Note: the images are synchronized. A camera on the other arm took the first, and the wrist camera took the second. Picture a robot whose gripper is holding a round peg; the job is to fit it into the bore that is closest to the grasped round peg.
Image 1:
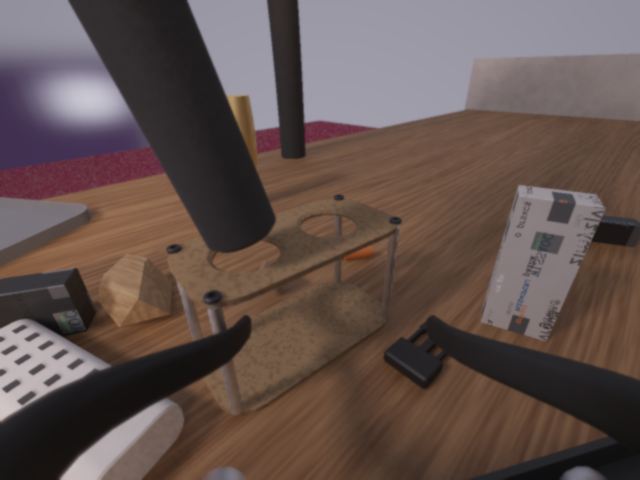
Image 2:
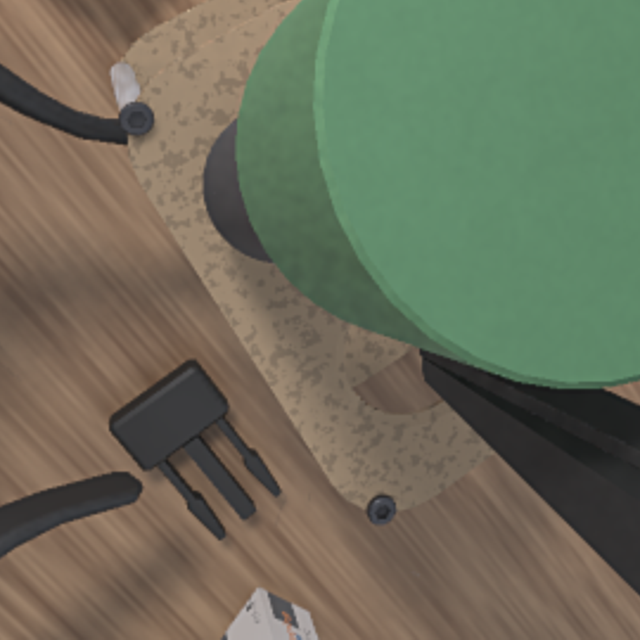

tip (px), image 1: [243, 234]
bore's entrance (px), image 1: [246, 251]
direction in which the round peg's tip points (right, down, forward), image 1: [0.28, 0.82, 0.50]
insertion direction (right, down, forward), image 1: [0.01, 0.88, 0.48]
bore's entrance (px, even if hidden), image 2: [306, 164]
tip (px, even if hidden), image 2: [283, 182]
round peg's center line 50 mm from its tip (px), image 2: [346, 166]
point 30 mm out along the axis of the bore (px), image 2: [343, 202]
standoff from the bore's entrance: 12 mm
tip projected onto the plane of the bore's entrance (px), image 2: [272, 169]
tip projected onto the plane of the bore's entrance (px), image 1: [247, 259]
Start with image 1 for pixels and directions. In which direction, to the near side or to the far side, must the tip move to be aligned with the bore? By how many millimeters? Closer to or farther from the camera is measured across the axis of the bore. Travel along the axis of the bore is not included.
far side, 7 mm
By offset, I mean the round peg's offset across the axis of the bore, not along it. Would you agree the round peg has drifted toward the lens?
Yes
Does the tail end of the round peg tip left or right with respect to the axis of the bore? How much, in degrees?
left, 16°
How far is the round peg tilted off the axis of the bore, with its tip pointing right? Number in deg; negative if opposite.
16
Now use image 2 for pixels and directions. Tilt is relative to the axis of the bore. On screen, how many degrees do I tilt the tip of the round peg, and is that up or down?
16°, up
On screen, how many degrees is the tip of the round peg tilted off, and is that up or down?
16°, down
